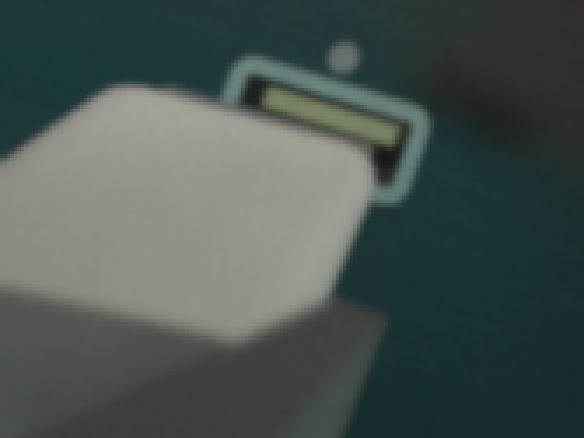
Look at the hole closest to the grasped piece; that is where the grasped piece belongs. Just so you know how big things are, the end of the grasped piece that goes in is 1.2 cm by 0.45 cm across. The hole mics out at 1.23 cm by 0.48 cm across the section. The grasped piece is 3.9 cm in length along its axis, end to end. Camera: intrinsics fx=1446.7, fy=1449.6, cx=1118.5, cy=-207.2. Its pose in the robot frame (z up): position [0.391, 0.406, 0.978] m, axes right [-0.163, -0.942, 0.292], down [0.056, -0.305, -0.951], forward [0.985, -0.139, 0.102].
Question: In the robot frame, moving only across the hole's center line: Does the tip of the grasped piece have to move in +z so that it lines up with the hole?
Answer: No

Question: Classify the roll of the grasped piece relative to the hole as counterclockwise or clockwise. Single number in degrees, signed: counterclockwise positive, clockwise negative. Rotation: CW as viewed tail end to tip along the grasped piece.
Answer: -4

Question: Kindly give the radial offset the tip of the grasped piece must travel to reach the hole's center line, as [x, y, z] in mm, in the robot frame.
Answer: [0.5, 3.2, -1.6]

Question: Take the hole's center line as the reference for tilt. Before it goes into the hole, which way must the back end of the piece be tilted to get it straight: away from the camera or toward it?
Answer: The back end must be tilted 17° away from the camera.

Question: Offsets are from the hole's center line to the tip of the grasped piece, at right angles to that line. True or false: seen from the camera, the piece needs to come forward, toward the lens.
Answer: False

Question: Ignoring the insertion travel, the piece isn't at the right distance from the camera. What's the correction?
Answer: Move it farther from the camera.

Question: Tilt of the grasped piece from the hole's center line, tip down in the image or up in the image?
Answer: Up

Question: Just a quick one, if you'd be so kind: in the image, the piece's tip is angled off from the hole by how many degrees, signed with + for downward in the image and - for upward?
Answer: -11°

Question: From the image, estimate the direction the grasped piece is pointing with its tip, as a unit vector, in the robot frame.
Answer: [0.98, 0.20, 0.02]

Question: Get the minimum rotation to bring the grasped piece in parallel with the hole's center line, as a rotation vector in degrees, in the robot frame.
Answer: [0, 1, -20]

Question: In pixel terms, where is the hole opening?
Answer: (320, 130)

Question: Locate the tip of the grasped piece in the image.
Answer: (257, 149)

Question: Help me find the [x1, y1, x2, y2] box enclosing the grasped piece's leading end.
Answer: [133, 84, 375, 213]

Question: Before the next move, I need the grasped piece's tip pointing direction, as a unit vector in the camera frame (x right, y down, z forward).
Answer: [-0.34, -0.03, 0.94]

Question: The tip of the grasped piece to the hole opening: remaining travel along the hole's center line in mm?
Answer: 14.0 mm

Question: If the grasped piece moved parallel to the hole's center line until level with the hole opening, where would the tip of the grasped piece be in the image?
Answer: (371, 121)
